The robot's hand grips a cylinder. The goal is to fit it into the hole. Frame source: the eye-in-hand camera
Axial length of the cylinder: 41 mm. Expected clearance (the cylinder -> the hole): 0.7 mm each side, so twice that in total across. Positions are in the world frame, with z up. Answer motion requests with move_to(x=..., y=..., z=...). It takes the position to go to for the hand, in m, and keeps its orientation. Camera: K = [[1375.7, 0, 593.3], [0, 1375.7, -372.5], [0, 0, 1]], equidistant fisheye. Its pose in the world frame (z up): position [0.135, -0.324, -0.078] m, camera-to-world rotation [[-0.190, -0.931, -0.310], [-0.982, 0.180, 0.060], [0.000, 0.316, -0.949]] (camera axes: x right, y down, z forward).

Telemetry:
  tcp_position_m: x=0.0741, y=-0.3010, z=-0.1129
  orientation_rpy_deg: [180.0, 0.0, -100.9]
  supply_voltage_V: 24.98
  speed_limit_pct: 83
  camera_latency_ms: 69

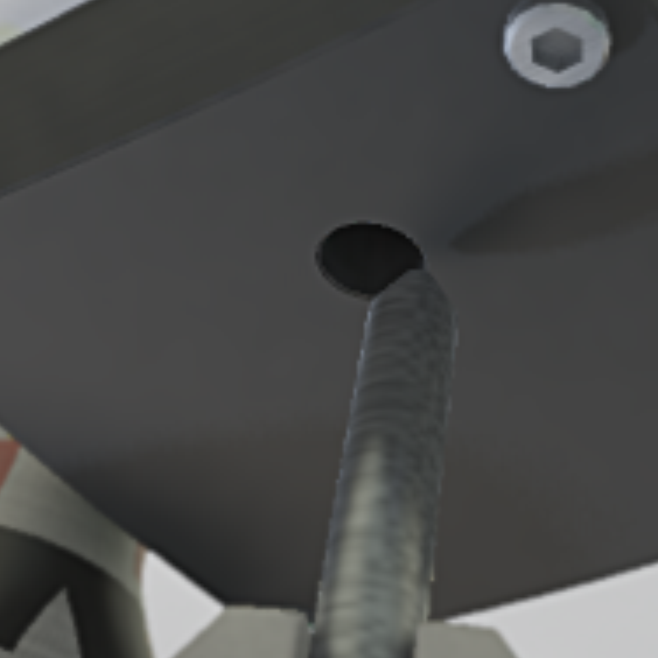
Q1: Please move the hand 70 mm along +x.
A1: move_to(x=0.1441, y=-0.3010, z=-0.1129)

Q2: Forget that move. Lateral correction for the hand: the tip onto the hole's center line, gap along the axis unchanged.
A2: move_to(x=0.0740, y=-0.2976, z=-0.1129)
